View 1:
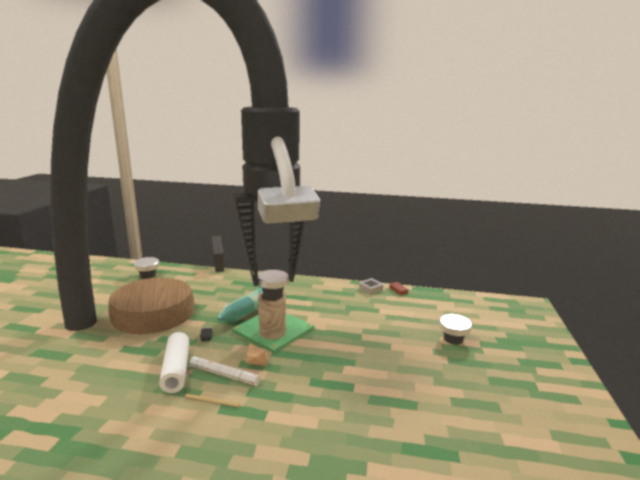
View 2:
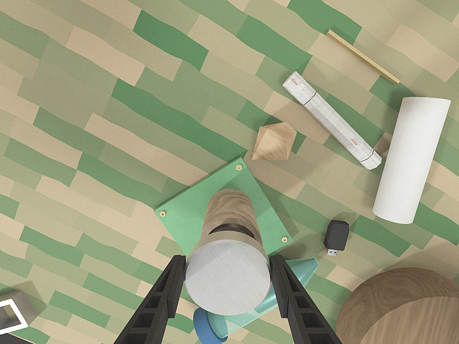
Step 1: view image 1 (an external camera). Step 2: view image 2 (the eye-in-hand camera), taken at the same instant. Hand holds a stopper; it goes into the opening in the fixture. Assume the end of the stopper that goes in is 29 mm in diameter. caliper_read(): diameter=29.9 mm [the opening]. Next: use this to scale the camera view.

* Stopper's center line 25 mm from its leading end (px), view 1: (272, 277)
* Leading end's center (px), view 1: (272, 294)
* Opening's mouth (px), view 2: (230, 247)
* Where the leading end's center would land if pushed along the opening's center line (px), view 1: (272, 295)
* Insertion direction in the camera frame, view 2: [0.00, -0.24, 0.97]
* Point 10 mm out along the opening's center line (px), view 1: (271, 288)
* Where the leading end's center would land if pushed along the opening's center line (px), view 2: (228, 246)
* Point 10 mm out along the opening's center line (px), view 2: (231, 257)

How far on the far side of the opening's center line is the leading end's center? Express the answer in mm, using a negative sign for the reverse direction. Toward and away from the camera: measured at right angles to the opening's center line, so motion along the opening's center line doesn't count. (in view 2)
-0.5
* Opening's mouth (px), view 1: (272, 295)
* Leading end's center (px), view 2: (228, 248)
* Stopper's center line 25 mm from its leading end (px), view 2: (227, 277)

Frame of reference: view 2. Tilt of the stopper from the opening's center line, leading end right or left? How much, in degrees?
Right, 1°
